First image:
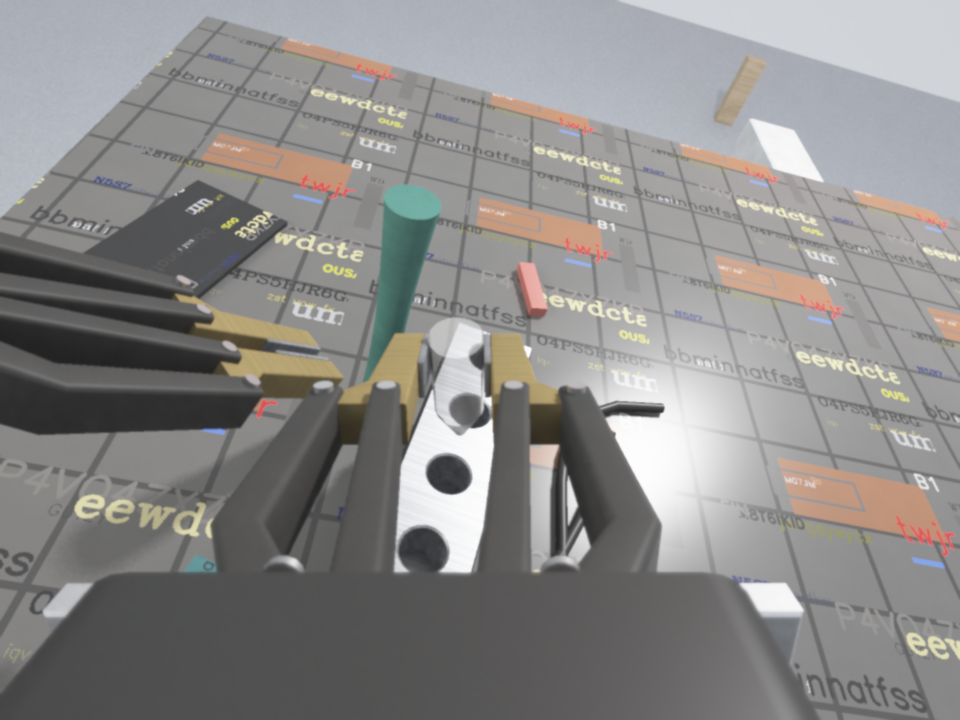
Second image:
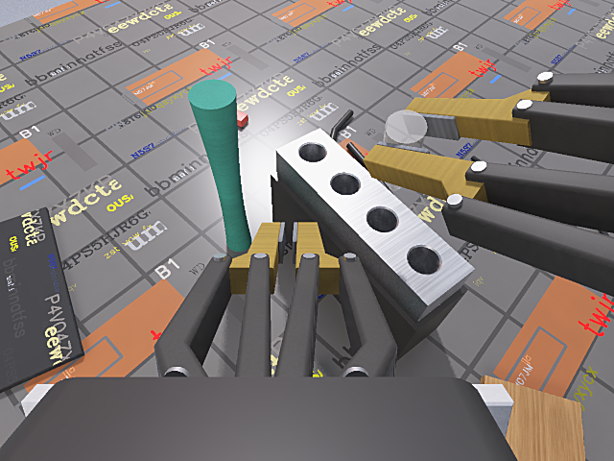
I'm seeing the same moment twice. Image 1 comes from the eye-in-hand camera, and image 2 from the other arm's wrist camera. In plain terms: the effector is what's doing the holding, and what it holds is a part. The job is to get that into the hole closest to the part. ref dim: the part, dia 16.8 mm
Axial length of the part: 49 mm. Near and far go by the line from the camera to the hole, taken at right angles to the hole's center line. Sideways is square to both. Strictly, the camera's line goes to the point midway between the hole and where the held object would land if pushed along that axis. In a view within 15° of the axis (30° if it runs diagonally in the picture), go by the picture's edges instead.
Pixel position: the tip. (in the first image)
[460, 431]

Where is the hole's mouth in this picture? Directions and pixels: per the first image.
[449, 473]

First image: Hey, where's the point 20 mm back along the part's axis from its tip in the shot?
[458, 396]

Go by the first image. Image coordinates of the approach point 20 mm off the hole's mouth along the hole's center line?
[459, 445]

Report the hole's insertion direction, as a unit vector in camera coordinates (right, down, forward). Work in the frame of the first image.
[-0.23, 0.65, 0.72]

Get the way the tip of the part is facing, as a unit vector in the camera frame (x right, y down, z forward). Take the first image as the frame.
[0.00, 0.66, 0.75]

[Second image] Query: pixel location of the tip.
[394, 187]

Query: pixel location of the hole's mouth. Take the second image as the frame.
[382, 219]

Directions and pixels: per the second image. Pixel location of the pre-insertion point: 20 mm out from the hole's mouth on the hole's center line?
[389, 197]

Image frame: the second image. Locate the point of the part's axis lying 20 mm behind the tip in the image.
[398, 165]

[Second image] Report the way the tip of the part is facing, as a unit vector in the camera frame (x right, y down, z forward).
[0.11, 0.39, 0.92]

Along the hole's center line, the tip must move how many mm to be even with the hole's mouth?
31 mm

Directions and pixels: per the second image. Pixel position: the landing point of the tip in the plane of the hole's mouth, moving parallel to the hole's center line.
[382, 222]

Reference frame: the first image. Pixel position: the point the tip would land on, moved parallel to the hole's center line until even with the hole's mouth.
[443, 476]

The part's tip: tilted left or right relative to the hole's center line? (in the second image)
right

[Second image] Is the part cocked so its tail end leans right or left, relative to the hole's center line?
left

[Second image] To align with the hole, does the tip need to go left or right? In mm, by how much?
1 mm left

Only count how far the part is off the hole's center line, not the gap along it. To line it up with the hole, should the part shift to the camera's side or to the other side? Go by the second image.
the other side

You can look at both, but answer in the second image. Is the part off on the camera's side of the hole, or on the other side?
the camera's side

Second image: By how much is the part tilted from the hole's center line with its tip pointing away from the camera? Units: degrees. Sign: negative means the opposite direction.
13

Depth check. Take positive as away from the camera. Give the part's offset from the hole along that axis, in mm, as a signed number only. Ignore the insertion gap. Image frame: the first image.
-2
